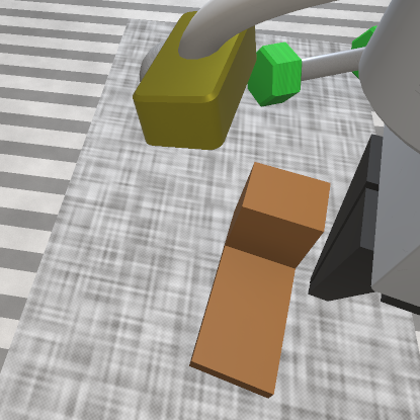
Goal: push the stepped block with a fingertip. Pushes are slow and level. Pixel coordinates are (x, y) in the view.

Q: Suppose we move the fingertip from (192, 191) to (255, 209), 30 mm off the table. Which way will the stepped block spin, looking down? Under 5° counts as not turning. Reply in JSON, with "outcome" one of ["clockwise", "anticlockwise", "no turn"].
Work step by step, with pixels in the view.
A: In the view, it goes mostly right.
The center of mass is at (265, 246).
The push's line passes above the center of mass.
Pushing right, above the center of mass, turns it clockwise.
Answer: {"outcome": "clockwise"}
